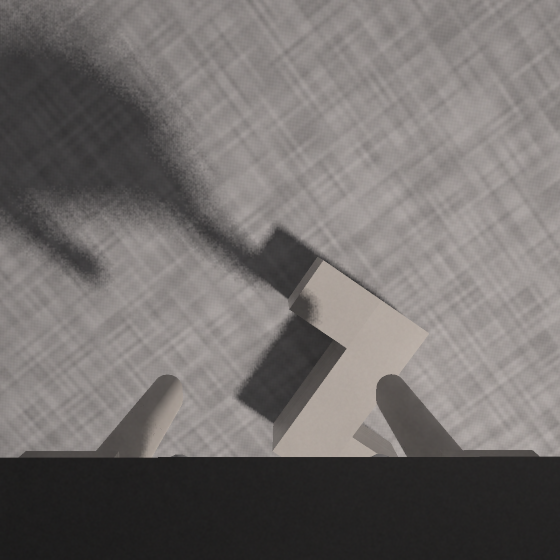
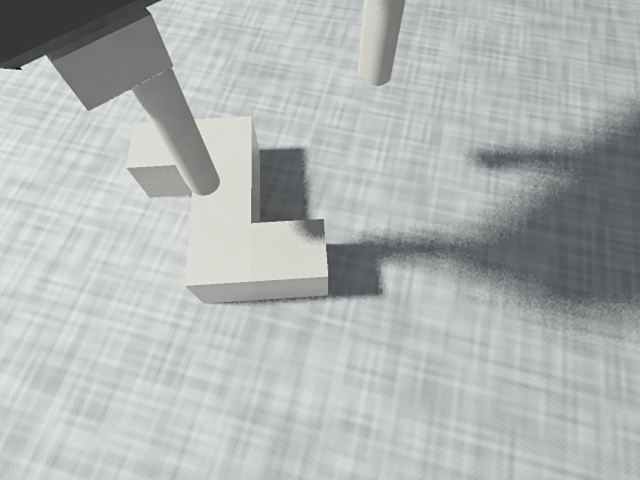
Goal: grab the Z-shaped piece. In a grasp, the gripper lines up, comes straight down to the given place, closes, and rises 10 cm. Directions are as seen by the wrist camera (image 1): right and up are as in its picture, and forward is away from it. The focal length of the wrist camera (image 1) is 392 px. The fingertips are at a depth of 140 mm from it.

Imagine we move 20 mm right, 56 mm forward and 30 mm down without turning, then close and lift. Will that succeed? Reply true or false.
true

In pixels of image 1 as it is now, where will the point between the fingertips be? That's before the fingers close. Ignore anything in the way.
(320, 419)

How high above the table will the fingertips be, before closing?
10 mm
